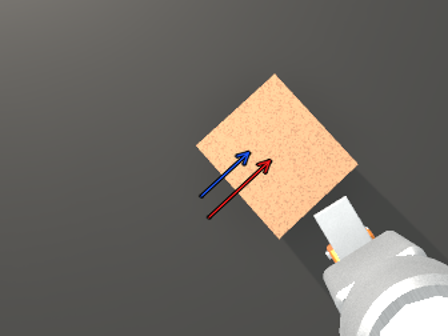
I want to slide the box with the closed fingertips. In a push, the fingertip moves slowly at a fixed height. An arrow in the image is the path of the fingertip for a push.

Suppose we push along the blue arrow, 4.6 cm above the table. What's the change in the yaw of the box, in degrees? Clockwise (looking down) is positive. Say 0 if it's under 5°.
11
